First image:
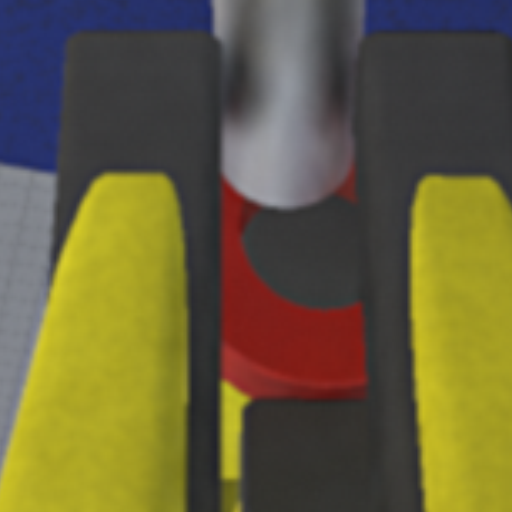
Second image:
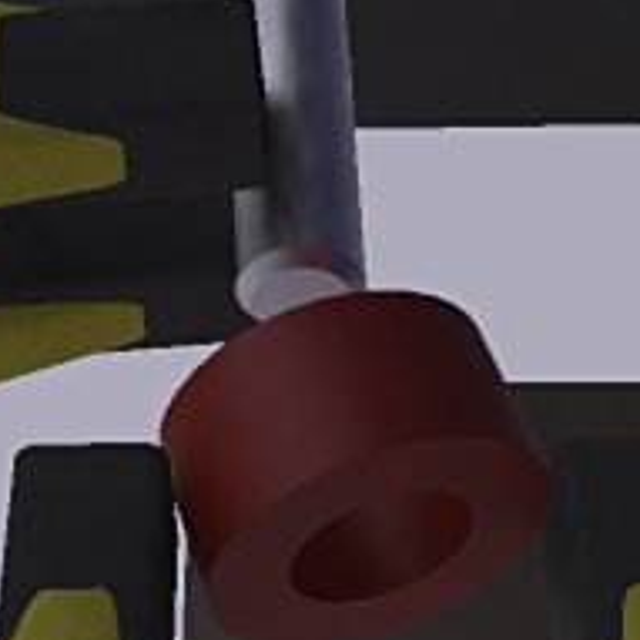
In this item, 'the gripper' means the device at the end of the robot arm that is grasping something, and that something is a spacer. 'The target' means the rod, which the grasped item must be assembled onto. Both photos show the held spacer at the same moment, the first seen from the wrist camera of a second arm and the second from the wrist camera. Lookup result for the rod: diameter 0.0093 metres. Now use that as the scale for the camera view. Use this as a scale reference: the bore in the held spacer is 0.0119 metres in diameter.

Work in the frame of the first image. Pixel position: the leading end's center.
[321, 225]
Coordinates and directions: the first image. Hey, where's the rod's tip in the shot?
[284, 156]
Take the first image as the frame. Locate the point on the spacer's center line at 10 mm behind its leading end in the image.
[314, 260]
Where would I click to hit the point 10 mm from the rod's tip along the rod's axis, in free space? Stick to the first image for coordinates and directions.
[282, 234]
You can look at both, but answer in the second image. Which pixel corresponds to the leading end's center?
[322, 399]
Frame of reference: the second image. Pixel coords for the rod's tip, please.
[301, 300]
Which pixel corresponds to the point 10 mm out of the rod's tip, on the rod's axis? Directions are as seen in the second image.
[307, 418]
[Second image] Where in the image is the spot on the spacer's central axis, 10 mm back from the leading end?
[374, 528]
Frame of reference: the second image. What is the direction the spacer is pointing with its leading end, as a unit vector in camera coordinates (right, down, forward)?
[-0.28, -0.70, 0.65]
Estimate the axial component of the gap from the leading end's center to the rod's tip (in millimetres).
10.5 mm
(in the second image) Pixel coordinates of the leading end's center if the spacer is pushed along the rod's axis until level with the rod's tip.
[316, 273]
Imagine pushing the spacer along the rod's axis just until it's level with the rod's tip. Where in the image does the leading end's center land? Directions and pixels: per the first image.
[326, 143]
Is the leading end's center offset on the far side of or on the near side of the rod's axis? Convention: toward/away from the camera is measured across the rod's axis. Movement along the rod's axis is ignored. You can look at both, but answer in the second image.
Near side
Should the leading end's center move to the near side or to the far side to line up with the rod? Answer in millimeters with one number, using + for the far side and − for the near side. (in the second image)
2.9
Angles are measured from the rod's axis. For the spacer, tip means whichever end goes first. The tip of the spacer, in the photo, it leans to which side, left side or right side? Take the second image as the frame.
left
